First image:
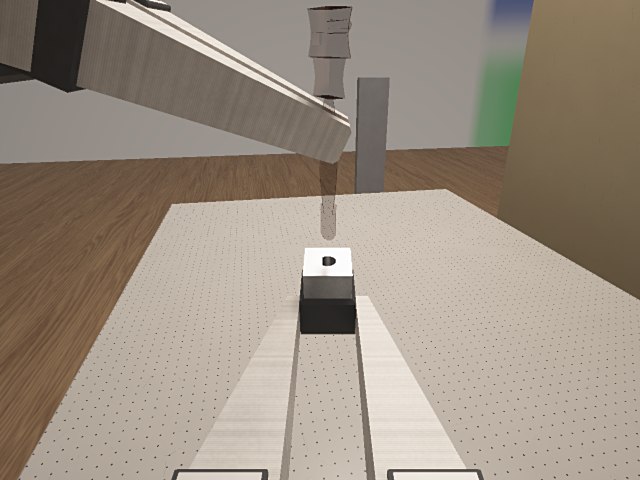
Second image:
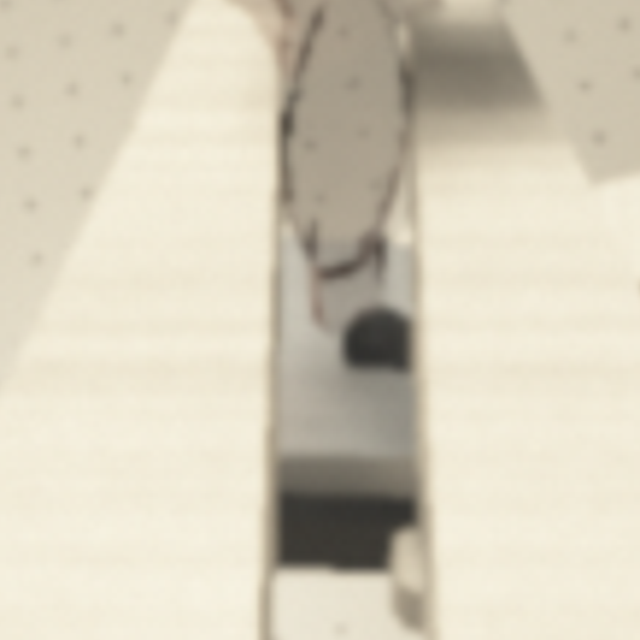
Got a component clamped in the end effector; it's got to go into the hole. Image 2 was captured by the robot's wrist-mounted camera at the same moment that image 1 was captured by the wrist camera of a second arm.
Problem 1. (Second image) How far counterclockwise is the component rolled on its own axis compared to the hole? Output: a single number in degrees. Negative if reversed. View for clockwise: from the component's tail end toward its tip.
+29
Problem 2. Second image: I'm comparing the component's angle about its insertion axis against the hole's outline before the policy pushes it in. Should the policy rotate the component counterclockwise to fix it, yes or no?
No.
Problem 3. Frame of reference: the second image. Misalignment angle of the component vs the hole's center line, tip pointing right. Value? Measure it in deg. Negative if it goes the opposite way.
+6
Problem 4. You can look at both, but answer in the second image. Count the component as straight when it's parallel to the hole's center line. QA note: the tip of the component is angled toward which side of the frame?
Right
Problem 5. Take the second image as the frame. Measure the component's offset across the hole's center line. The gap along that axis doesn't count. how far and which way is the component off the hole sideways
2.9 mm left
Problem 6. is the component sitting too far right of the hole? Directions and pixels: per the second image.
no
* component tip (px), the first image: [327, 238]
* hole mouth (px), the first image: [327, 261]
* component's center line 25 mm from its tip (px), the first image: [328, 157]
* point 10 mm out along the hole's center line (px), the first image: [327, 233]
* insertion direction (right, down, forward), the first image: [0.00, 0.84, 0.54]
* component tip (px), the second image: [347, 308]
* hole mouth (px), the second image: [381, 345]
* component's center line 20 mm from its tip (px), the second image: [346, 180]
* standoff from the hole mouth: 6.5 mm
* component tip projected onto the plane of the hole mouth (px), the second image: [336, 343]
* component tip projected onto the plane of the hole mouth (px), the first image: [327, 255]
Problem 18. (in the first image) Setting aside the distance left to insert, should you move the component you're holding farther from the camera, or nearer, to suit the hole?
Nearer
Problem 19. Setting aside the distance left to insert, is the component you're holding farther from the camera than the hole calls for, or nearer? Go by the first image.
Farther
